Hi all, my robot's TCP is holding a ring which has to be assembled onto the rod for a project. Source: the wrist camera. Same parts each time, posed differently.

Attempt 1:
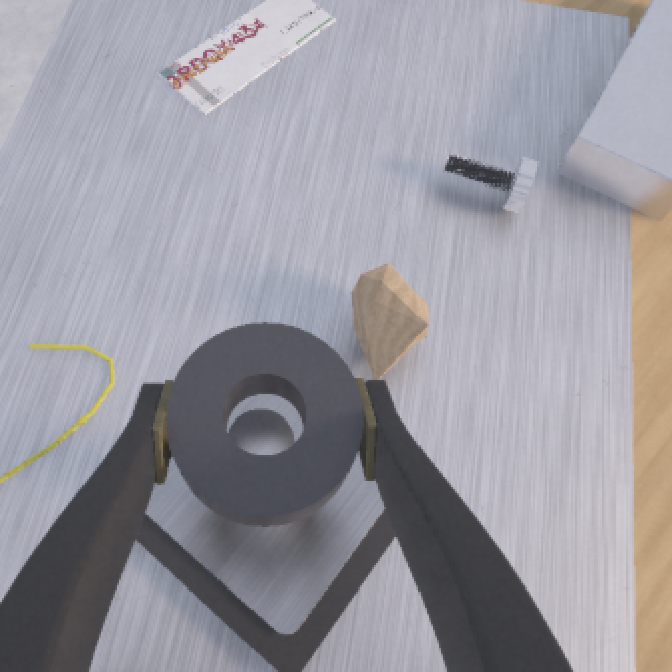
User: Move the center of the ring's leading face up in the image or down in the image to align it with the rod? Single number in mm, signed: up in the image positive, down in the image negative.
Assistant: +1.3
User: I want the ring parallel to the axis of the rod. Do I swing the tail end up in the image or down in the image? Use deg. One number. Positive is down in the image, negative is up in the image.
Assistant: 0
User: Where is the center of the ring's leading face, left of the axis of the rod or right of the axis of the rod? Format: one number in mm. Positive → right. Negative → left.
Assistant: +1.3
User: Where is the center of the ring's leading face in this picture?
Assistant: (265, 431)
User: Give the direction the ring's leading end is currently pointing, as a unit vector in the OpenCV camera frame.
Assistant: [-0.01, 0.45, 0.89]

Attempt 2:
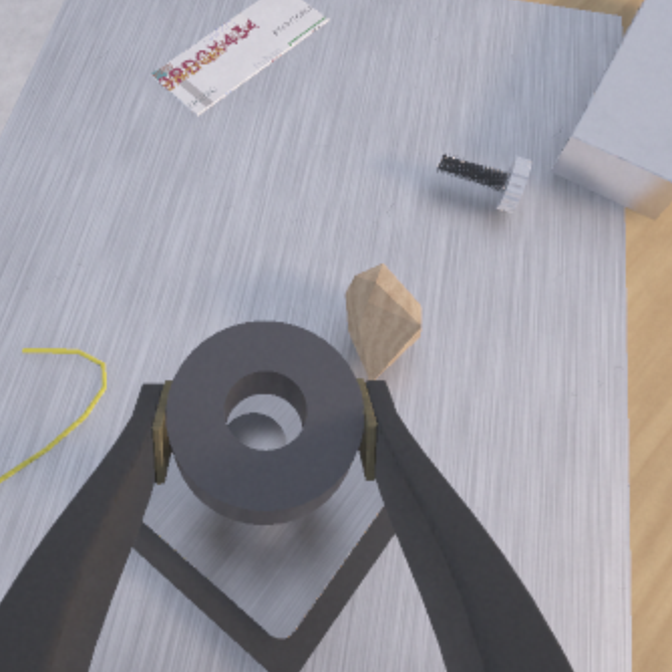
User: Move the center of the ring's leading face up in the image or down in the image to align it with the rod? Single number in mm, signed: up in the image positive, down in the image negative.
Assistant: -0.1
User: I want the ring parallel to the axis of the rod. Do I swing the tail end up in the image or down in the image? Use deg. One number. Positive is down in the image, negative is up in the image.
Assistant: +3
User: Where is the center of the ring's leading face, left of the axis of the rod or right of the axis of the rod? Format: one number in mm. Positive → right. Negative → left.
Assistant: +3.1
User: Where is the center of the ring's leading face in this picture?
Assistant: (264, 430)
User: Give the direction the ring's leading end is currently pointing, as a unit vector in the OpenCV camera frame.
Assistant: [-0.04, 0.50, 0.87]

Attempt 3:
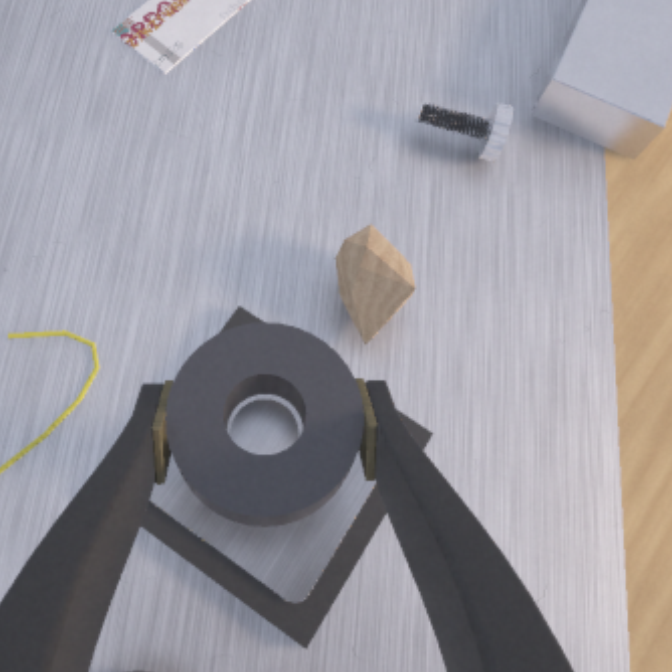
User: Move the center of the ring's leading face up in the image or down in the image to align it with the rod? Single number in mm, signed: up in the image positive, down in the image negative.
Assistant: +1.7
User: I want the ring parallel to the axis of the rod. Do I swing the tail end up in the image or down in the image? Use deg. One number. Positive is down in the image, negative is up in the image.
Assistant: +6
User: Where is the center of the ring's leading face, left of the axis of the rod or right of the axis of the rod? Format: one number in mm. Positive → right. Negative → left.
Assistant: -0.2
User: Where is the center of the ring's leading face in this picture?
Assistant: (265, 431)
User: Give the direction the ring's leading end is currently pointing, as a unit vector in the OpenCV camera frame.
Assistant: [-0.01, 0.45, 0.89]

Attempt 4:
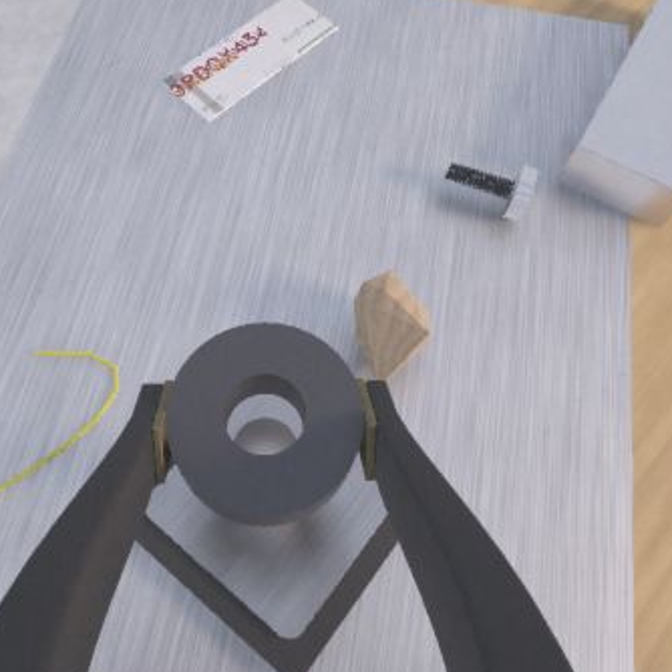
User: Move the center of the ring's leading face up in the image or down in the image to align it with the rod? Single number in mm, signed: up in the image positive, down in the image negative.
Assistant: 0.0
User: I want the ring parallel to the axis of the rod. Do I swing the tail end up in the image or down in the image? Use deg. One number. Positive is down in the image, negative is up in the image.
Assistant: 0
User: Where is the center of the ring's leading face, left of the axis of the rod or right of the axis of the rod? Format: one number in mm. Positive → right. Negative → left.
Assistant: 0.0
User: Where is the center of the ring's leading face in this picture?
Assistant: (265, 431)
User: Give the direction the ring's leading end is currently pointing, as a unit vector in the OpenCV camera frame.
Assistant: [-0.01, 0.45, 0.89]

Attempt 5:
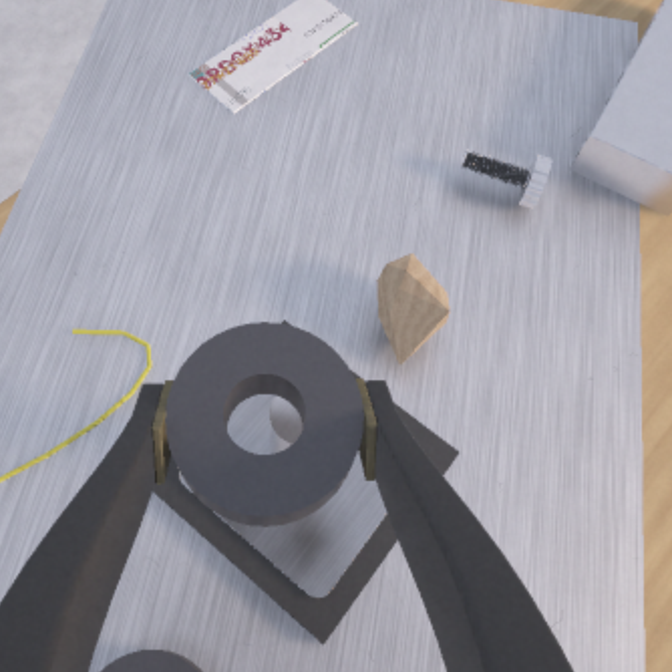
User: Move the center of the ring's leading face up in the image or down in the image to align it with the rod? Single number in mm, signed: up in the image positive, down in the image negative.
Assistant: +13.0
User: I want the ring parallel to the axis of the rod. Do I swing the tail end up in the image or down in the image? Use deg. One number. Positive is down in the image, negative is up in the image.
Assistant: 0
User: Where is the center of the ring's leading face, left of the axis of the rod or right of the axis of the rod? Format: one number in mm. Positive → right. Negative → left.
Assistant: -10.3
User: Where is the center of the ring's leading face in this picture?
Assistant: (265, 431)
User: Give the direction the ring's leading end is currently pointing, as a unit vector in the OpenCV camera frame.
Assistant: [-0.01, 0.45, 0.89]

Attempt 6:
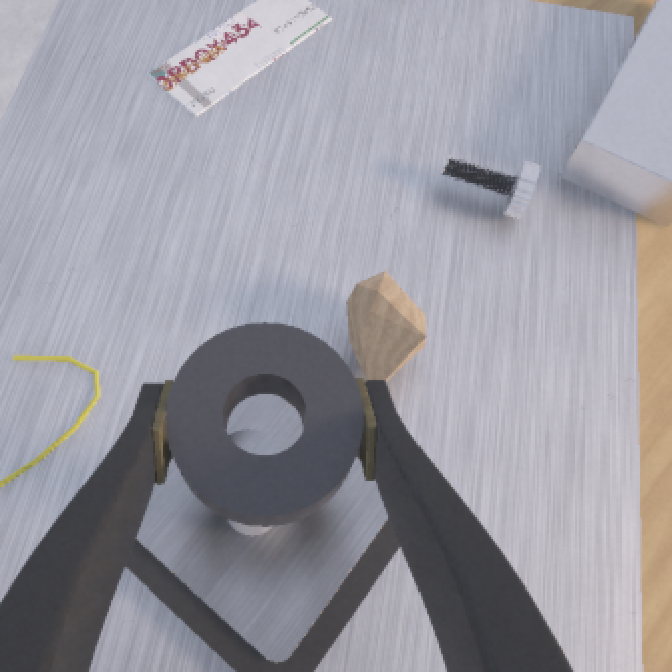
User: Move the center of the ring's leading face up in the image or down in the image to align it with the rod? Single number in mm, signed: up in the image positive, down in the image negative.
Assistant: -6.7
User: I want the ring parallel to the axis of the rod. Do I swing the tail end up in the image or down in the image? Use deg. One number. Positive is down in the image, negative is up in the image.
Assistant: 0
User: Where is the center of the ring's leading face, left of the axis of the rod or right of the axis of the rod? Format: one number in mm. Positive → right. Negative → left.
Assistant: +4.3
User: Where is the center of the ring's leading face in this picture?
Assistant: (265, 431)
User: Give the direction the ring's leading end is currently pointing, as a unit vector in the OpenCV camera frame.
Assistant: [-0.01, 0.45, 0.89]

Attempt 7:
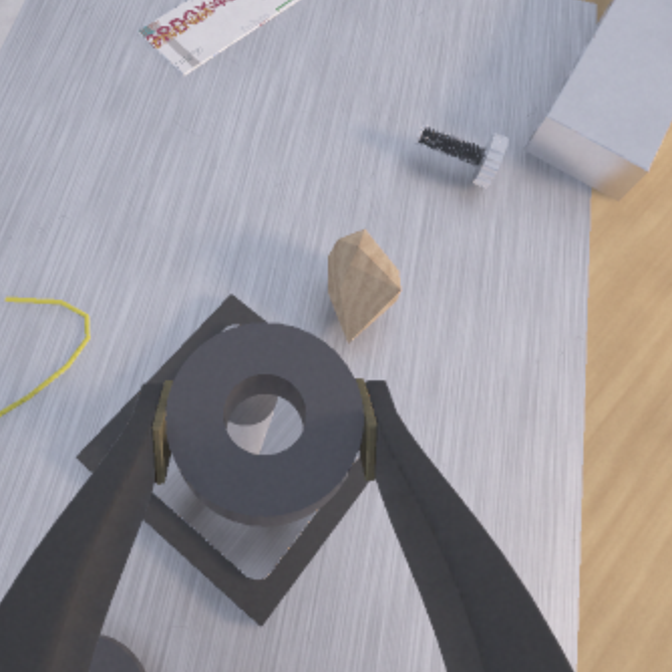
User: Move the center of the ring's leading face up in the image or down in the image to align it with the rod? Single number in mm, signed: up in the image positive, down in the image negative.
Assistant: +14.8
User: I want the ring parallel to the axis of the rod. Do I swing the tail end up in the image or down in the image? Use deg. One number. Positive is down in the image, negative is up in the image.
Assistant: +2
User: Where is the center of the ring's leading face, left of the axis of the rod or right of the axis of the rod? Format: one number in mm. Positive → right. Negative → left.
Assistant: +4.3
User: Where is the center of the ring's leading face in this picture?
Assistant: (265, 431)
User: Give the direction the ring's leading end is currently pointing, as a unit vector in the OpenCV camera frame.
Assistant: [-0.01, 0.45, 0.89]

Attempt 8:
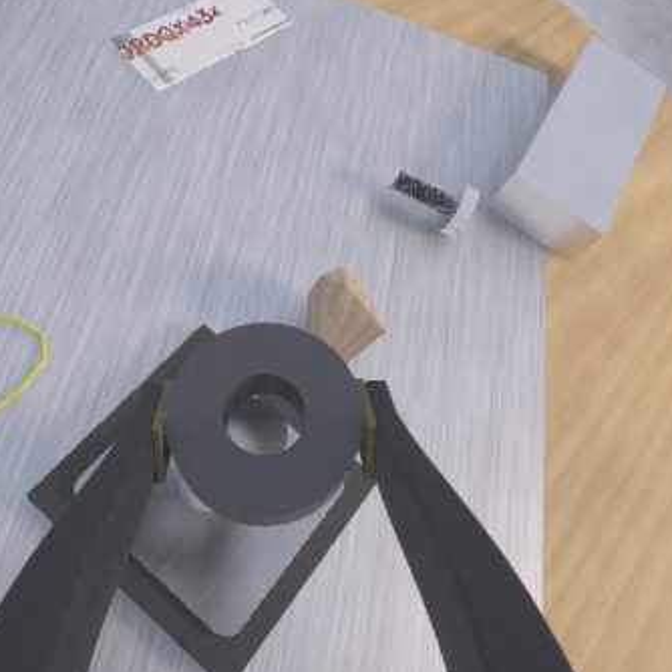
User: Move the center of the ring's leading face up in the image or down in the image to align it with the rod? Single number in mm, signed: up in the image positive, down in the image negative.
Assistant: +1.8
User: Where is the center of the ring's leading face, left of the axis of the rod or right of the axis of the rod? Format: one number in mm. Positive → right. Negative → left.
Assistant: +1.3
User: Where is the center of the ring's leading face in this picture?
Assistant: (265, 431)
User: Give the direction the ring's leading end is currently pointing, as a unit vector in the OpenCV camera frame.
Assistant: [-0.01, 0.45, 0.89]
